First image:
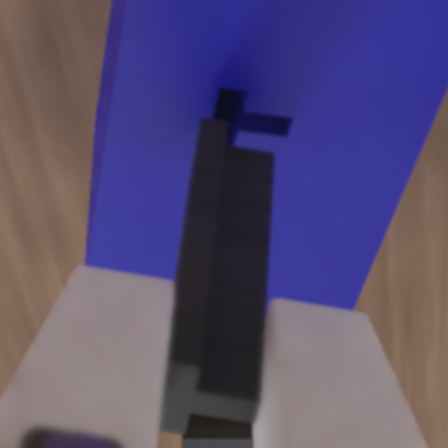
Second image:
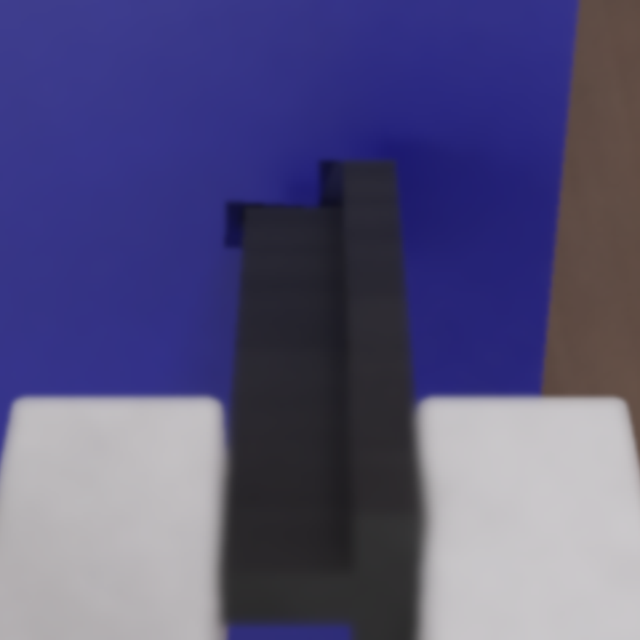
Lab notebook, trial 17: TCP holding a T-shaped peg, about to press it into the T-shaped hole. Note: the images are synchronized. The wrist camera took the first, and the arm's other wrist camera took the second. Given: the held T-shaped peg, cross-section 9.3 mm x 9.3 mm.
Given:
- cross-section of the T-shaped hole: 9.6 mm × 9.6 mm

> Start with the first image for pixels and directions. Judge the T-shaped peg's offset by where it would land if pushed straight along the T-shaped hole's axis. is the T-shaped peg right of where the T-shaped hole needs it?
no
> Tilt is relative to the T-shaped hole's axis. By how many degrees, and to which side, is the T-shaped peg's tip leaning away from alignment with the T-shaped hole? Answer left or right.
5 degrees, right
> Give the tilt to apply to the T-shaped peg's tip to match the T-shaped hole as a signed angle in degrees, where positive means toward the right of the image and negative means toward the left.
-5°
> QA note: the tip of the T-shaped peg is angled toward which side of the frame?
Right
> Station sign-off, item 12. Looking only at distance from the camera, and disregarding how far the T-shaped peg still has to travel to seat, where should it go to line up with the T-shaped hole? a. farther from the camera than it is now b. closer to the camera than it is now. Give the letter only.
b
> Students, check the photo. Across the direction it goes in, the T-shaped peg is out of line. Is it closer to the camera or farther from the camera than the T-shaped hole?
Farther
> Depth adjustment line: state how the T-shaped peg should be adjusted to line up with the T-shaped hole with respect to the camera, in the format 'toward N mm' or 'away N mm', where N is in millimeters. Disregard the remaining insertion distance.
toward 1.1 mm
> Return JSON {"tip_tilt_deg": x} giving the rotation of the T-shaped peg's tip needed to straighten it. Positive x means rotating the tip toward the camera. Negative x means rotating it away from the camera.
{"tip_tilt_deg": 8}
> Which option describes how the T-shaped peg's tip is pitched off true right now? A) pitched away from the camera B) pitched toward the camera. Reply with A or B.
A
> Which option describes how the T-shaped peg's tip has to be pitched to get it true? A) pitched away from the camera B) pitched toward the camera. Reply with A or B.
B
